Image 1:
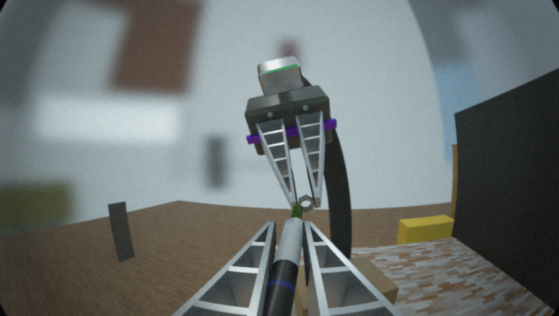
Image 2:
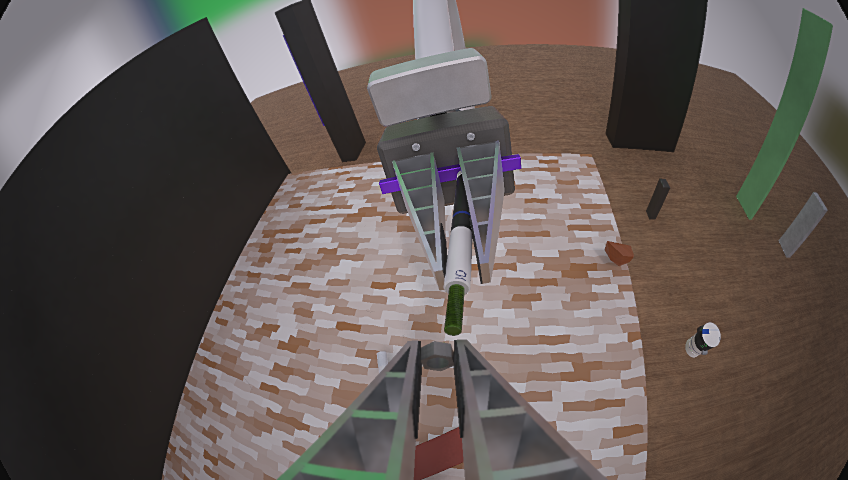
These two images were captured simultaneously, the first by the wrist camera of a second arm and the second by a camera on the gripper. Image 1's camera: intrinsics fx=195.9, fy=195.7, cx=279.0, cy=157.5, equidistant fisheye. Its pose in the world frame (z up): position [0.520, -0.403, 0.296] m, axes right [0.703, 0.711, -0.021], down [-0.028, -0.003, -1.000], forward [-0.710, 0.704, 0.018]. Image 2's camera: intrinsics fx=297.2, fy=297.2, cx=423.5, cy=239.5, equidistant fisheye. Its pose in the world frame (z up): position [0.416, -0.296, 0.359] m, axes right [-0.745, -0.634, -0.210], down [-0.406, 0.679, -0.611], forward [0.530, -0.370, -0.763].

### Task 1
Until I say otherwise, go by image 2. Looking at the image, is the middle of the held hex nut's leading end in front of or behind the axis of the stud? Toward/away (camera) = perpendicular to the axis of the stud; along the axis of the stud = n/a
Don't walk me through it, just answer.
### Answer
behind
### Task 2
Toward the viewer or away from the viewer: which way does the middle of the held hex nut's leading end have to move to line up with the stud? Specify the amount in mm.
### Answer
1.9 mm toward
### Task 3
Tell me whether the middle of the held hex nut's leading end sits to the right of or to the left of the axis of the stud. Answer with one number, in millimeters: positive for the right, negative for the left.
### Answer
-4.2
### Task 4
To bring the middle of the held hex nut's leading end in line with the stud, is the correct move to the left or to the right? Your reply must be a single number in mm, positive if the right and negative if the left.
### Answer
+4.2
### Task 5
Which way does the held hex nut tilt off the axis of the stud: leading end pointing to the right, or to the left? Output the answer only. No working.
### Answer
left
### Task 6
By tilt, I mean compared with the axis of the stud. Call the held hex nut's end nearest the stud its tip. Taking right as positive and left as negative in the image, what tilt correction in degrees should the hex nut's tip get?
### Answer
8°
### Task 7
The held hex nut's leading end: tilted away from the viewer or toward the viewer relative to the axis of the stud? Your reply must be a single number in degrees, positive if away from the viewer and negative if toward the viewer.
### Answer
+3
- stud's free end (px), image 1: (298, 208)
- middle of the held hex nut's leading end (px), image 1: (306, 205)
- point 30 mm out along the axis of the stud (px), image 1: (301, 190)
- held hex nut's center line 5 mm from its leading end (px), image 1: (305, 202)
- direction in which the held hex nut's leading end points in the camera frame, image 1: [-0.04, 0.23, -0.97]
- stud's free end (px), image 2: (452, 331)
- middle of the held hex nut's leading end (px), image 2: (437, 349)
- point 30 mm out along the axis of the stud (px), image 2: (442, 419)
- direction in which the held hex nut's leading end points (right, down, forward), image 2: [0.01, -0.60, 0.80]
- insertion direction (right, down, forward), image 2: [0.15, -0.63, 0.76]
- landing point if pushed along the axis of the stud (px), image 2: (439, 333)
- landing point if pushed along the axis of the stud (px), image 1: (305, 210)
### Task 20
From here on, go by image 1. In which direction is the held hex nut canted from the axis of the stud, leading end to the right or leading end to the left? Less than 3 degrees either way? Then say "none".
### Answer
right
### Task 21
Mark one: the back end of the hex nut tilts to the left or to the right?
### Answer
left
